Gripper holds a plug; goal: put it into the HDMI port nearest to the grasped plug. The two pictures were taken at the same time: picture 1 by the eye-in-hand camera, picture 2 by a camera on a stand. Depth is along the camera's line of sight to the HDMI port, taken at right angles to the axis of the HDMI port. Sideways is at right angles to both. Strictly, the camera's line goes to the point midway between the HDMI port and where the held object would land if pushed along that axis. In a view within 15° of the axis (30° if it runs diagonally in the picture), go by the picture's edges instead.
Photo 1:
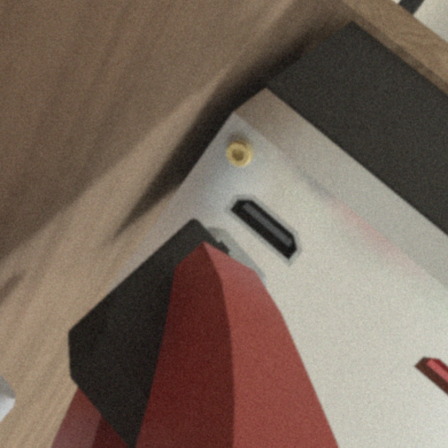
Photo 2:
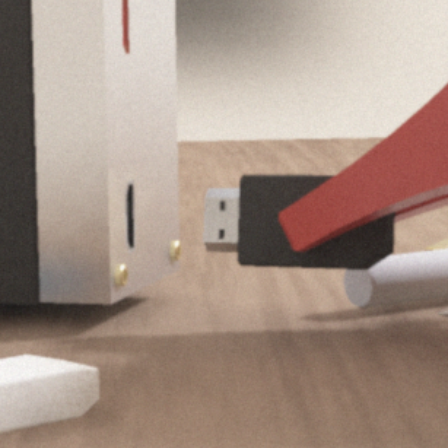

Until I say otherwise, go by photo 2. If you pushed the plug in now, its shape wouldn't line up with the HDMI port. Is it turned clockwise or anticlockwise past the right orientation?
It's turned clockwise past it.
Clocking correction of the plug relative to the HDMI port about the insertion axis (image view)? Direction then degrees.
CCW 9 deg
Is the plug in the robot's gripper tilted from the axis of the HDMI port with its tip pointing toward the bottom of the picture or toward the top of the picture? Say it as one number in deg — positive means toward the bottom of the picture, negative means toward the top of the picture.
0
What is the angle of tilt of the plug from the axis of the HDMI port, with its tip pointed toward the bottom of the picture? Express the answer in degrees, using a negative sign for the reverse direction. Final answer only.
0
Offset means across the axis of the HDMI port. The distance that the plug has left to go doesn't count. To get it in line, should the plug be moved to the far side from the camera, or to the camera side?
To the far side from the camera, 4.1 mm.
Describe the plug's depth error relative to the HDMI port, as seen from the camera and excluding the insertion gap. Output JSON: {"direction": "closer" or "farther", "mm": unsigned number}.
{"direction": "closer", "mm": 4.1}
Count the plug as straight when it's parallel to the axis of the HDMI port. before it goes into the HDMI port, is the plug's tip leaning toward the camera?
no
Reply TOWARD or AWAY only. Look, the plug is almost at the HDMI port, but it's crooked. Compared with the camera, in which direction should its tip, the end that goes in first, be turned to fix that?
TOWARD
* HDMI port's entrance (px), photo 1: (266, 226)
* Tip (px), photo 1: (236, 259)
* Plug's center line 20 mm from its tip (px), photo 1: (190, 315)
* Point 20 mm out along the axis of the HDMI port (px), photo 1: (222, 277)
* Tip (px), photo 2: (207, 219)
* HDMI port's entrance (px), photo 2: (130, 216)
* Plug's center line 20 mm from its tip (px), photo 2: (293, 221)
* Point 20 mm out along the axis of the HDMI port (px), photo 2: (215, 217)
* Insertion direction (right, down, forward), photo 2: [-0.96, -0.01, 0.28]
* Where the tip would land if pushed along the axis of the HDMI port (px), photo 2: (124, 218)
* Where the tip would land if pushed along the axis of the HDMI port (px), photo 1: (277, 211)
